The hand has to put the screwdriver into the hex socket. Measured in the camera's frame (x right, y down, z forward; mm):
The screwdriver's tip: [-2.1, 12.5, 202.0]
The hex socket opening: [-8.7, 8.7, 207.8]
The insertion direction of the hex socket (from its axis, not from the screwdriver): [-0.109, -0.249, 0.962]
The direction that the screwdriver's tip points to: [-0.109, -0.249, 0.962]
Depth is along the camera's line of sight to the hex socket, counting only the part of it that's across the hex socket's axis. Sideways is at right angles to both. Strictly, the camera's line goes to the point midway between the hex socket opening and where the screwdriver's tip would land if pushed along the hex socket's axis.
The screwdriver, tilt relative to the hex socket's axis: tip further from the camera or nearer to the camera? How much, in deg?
0.0°
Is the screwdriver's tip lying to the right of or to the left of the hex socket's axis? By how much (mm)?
Right, 5.0 mm
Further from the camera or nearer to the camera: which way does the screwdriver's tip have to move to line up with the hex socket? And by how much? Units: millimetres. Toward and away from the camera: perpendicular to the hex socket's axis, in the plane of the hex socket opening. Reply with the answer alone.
Nearer, 3.7 mm
